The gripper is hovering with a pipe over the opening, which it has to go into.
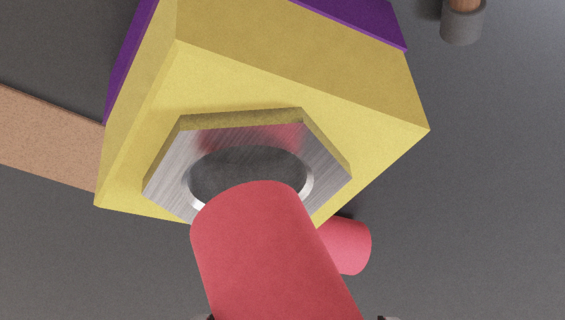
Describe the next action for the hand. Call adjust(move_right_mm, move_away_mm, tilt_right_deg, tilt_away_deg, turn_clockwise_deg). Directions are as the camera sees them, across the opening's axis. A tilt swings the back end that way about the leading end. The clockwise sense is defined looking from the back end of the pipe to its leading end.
adjust(1.0, 0.4, -15, 9, 0)
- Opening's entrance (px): [248, 186]
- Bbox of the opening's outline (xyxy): [187, 149, 307, 217]
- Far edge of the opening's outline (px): [249, 216]
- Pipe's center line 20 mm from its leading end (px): [268, 275]
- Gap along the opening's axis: 13.6 mm
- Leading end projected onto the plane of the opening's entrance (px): [245, 185]
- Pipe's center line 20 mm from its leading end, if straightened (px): [250, 284]
